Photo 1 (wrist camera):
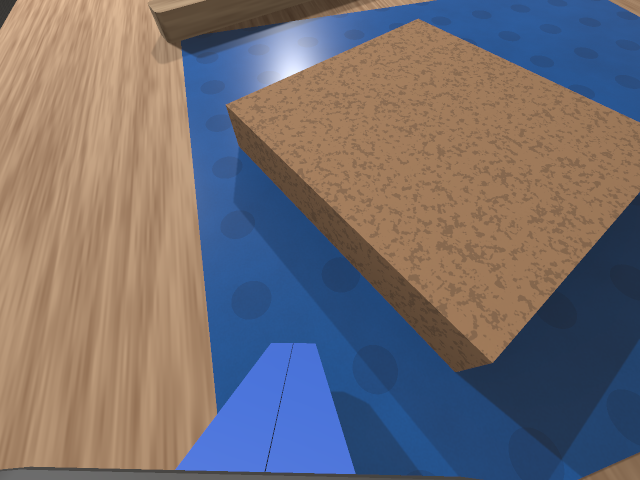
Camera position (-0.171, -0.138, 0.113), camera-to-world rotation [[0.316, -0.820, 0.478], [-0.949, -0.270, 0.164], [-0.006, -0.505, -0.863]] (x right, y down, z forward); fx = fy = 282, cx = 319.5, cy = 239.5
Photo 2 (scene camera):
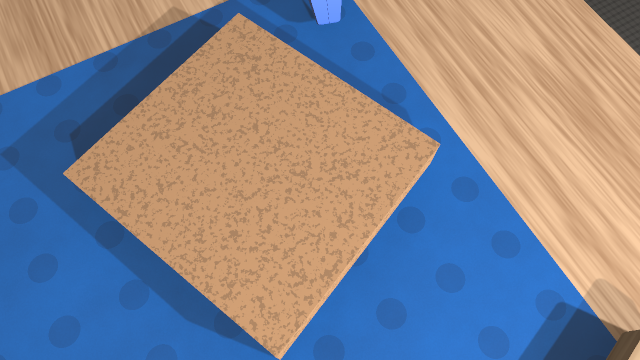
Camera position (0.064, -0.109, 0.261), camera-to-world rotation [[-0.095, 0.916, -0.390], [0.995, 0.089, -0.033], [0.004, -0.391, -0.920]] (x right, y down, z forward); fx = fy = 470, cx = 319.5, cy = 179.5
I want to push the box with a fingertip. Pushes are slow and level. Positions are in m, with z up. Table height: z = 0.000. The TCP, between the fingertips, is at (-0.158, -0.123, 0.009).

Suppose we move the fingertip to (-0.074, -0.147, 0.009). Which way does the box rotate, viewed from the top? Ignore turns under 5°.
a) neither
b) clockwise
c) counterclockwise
a

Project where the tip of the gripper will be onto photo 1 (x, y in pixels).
(402, 187)

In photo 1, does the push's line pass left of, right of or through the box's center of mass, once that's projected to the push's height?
Through it

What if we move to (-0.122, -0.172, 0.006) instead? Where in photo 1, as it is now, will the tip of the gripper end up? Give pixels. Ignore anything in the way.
(442, 298)

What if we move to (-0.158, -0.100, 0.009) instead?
(233, 326)

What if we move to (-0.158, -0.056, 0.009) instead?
(130, 290)
